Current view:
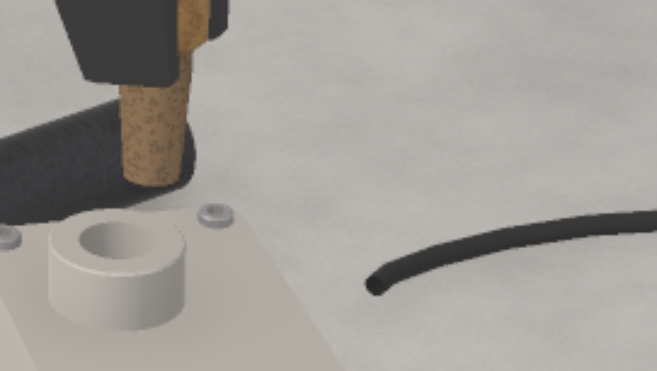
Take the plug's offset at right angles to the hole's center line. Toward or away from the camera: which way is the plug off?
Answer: Toward the camera
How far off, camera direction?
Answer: 4.5 mm too close to the camera.
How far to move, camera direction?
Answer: 4.5 mm away from the camera.
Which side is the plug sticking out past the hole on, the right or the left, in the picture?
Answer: right
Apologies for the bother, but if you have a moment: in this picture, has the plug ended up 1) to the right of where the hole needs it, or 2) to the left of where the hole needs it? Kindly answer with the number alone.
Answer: 1
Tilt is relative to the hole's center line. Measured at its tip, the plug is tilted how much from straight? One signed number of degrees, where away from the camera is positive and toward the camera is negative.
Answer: -5.7°
